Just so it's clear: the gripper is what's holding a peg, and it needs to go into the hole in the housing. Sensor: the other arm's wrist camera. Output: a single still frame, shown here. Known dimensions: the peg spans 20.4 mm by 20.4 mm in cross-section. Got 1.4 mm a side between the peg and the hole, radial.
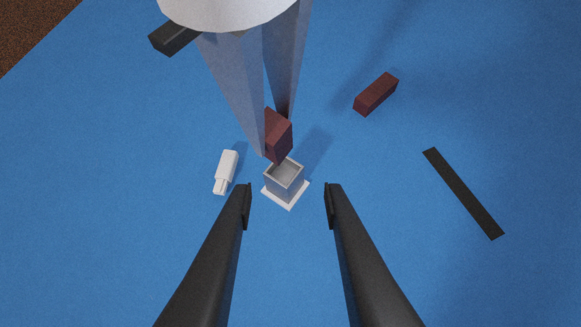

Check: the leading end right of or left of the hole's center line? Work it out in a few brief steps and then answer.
Leading end at [276, 150], hole at [283, 169]
Gap along the axis ≈ 34.0 mm
Pushed straight in, it lands at [278, 168]
Its miss has a component of 5.0 px left
Scale that way ≈ 1.06 px/mm
Offset = 5.0 / 1.06 = 4.7 mm
Answer: Left
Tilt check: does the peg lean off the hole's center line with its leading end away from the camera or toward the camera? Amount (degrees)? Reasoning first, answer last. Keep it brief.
If it were straight, the peg would be seen about 31° from end-on
It's seen about 16° from end-on
Its back end leans 31 - 16 = 15° toward the camera, so its leading end points away from the camera
Answer: Away, 15°
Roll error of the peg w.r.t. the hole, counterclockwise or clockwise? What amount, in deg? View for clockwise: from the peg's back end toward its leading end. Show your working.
Across its leading end, its midline runs from [268, 159] to [283, 140]
Matched to the hole, that would run from [269, 159] to [283, 140]
So it's rolled about 1° clockwise
Answer: Clockwise, 1°
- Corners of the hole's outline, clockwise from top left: [281, 154], [300, 166], [286, 185], [266, 172]
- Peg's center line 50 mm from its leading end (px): [271, 130]
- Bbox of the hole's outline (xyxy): [266, 154, 300, 185]
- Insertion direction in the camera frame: [0.02, 0.47, 0.88]
